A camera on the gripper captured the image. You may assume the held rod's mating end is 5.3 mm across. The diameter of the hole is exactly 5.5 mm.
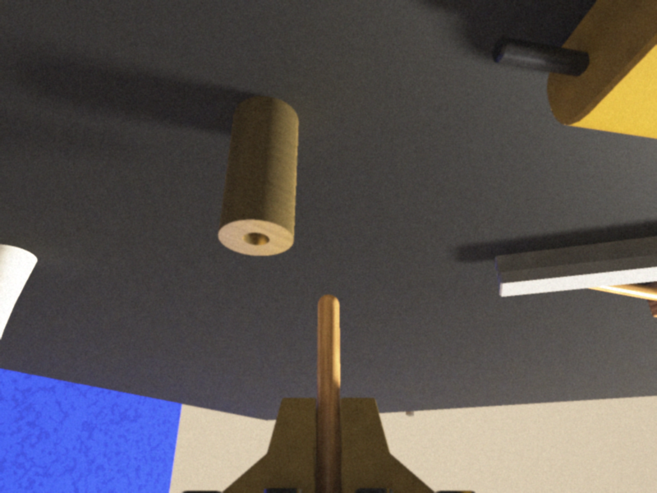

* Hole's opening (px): (256, 239)
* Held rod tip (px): (328, 295)
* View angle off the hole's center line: 62 degrees
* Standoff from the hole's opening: 3.4 mm
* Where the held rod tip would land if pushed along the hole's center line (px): (328, 282)
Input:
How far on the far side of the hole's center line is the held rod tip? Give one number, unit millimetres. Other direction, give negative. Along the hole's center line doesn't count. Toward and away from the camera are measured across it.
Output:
21.8
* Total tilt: 0 degrees
